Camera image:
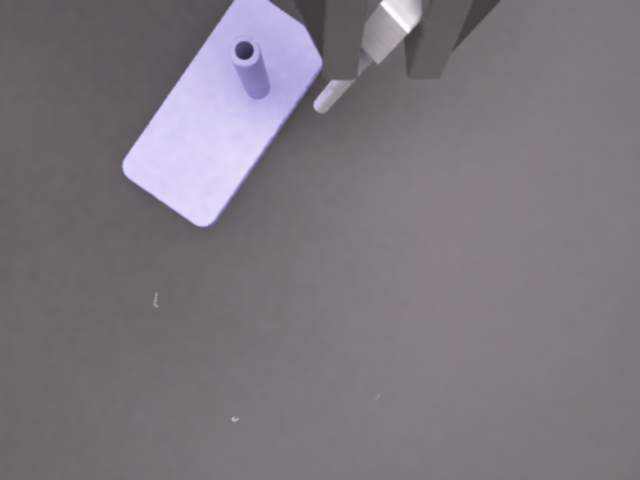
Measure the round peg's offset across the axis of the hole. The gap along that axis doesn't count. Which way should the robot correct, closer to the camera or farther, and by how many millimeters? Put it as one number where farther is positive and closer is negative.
+19.6 mm

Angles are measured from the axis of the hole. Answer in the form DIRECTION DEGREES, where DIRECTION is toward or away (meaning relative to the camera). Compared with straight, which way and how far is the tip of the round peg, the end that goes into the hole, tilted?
toward 5.2

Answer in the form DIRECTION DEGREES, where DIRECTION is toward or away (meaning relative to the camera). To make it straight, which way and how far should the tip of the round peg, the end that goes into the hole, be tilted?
away 5.2

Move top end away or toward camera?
toward

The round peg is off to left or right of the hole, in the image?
Right

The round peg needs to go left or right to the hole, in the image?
Left

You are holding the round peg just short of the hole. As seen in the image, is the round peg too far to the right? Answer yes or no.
Yes

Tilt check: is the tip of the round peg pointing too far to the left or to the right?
left
